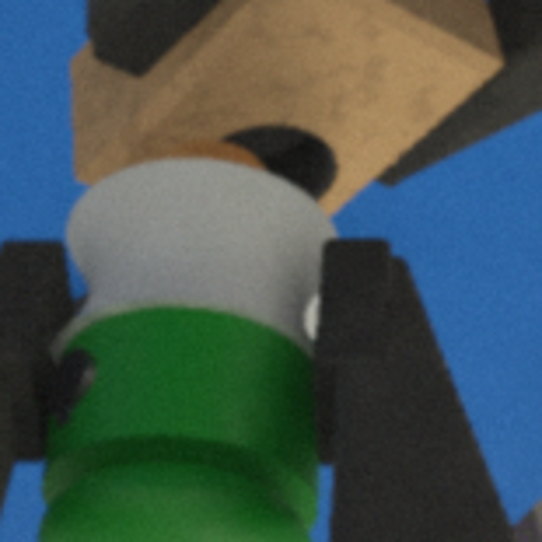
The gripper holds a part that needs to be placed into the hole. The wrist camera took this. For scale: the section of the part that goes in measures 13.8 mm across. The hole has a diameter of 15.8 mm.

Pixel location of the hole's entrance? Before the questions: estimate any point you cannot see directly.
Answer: (265, 174)
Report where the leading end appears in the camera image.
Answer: (209, 178)
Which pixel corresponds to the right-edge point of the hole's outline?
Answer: (331, 165)
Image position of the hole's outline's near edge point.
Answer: (260, 129)
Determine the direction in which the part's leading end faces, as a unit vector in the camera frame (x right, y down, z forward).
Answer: [0.00, -0.74, 0.68]
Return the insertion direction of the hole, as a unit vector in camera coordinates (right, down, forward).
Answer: [-0.16, -0.72, 0.67]
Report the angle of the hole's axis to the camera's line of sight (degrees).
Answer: 49°
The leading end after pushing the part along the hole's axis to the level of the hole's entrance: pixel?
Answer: (204, 140)
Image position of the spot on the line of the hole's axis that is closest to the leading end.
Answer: (270, 211)
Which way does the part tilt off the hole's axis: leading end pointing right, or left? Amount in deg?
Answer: Right, 9°
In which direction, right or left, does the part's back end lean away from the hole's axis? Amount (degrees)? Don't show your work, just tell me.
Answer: Left, 9°
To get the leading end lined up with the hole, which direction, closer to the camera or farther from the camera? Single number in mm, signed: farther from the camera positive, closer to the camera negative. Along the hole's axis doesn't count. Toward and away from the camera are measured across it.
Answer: 7
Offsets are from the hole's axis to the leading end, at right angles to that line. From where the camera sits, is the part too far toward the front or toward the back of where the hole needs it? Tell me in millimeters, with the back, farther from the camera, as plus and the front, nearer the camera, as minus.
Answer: -7 mm
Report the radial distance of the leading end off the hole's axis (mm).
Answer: 10 mm
